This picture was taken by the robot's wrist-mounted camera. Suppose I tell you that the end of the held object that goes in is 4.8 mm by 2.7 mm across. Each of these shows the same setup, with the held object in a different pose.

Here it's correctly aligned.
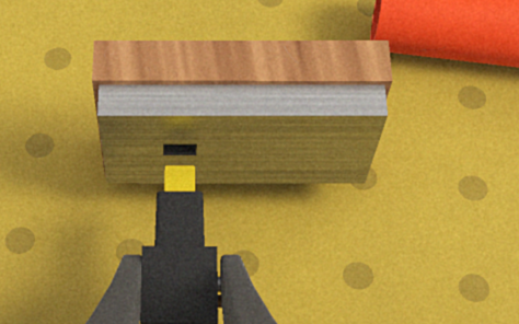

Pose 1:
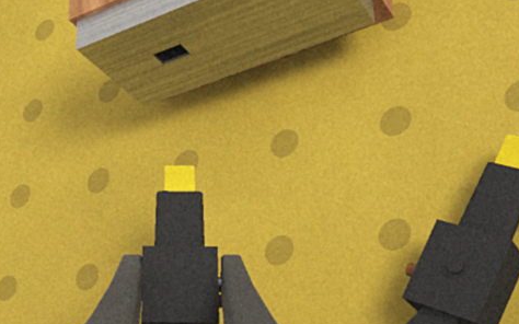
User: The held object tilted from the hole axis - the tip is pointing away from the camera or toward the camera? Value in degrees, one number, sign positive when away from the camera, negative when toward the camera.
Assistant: 2
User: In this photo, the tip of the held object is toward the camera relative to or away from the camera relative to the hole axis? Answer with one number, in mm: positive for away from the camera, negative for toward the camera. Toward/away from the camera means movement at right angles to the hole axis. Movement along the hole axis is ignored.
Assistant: 1.6

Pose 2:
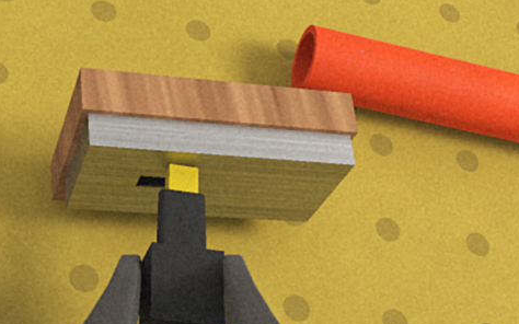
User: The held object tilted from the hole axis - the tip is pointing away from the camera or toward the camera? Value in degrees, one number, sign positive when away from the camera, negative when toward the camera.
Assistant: 1
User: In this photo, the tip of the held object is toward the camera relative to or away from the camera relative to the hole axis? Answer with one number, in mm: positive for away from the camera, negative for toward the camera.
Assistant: -3.7
